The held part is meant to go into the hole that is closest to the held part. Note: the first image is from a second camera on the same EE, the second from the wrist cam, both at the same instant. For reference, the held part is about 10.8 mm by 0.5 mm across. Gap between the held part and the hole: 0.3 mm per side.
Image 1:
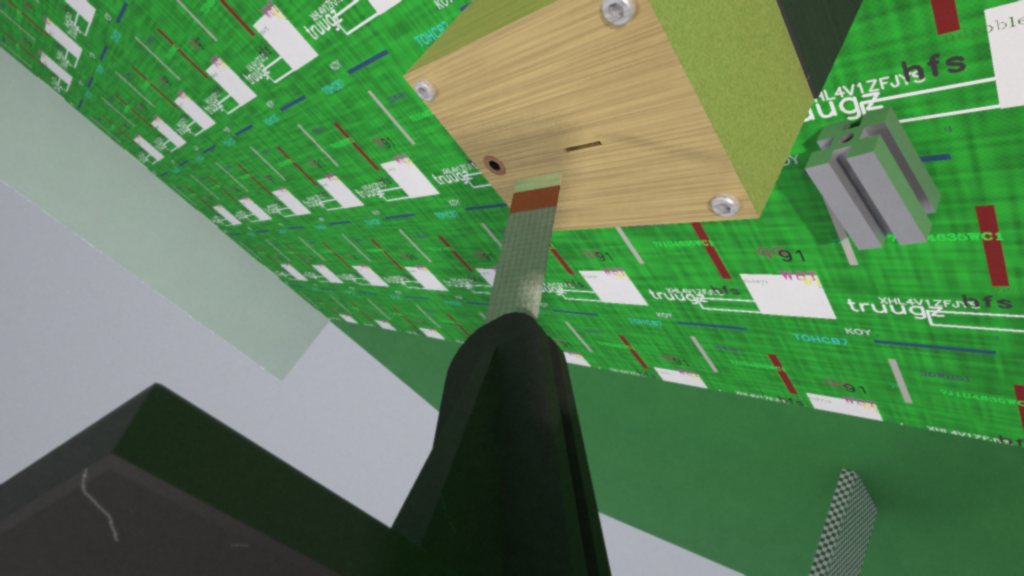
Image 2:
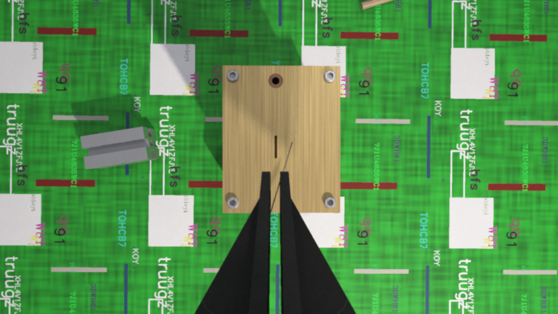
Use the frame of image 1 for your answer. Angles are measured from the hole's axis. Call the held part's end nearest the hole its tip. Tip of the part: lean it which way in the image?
Right
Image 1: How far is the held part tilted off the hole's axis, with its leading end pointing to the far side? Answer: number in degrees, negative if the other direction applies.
13
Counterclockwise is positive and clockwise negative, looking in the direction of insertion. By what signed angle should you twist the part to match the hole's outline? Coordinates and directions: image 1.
+16°
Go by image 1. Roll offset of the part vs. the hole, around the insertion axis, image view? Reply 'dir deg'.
cw 16
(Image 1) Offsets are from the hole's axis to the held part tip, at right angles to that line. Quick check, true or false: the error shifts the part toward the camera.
True
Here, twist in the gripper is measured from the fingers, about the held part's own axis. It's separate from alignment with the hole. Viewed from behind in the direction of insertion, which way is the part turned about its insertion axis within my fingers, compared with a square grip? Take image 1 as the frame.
Clockwise
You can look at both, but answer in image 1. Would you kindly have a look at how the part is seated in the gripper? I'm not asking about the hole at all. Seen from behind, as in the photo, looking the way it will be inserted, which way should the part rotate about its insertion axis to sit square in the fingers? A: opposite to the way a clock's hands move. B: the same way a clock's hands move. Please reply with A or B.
A
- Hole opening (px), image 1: [582, 147]
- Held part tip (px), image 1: [539, 176]
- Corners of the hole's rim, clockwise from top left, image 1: [564, 149], [599, 142], [601, 145], [566, 152]
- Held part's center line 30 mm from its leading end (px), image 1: [517, 287]
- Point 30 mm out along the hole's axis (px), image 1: [520, 238]
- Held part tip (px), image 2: [289, 150]
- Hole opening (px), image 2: [275, 146]
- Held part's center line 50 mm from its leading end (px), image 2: [274, 201]
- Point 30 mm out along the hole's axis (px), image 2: [275, 144]
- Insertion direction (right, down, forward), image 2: [-0.01, 0.00, 1.00]
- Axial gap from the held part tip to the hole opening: 17 mm
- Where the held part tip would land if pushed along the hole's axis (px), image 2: [288, 151]
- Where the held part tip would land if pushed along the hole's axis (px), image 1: [575, 124]
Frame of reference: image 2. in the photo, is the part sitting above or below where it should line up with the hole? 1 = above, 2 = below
2
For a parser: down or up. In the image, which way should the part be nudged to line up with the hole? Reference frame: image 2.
up
